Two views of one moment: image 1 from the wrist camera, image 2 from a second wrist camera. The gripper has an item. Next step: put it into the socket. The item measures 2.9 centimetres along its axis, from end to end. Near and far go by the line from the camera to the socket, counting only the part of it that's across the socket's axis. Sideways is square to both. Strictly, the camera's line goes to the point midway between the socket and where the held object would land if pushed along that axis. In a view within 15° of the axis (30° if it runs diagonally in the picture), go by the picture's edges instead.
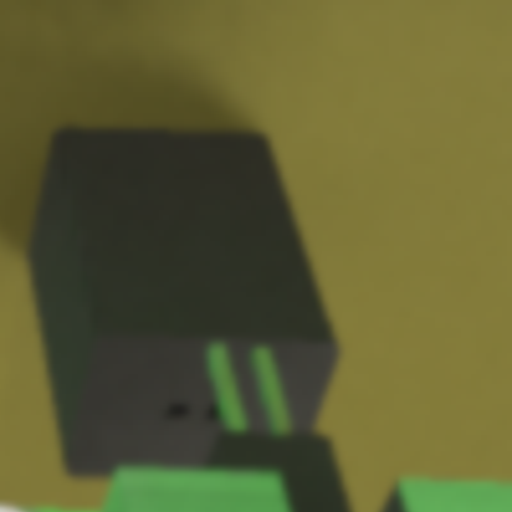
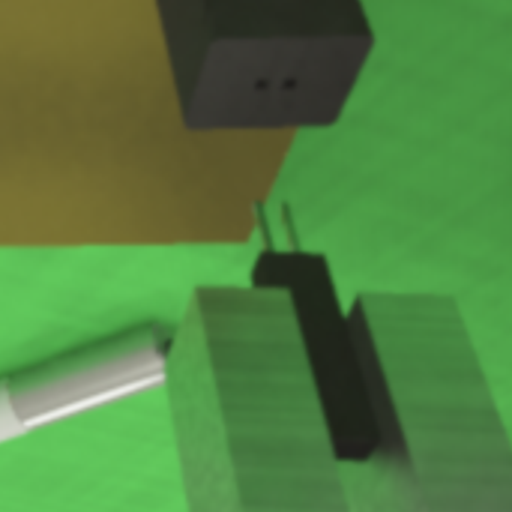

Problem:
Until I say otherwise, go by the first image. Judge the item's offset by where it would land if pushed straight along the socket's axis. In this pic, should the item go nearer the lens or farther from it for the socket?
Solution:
Farther
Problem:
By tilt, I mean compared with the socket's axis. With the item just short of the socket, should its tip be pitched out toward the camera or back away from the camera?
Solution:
Back away from the camera
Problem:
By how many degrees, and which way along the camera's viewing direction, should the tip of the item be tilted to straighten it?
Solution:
7° away from the camera
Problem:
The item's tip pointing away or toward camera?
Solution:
toward
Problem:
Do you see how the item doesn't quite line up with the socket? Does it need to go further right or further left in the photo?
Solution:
It needs to go further left.
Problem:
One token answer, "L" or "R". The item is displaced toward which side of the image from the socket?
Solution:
R
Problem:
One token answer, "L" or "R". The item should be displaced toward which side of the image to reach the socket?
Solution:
L
